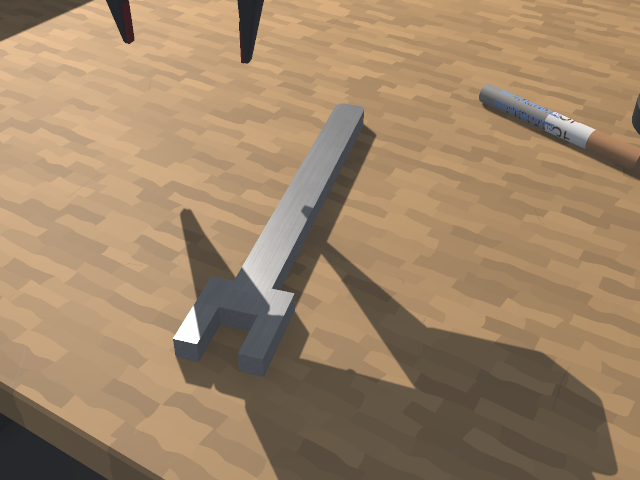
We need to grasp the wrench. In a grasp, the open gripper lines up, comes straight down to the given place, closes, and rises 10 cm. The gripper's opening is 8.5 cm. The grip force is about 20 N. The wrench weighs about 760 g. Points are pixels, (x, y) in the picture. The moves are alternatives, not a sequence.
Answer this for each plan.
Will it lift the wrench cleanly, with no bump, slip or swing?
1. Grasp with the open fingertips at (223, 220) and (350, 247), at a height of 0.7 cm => Yes.
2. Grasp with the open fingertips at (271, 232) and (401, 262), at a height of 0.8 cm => No.
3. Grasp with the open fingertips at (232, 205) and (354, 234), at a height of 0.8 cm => Yes.
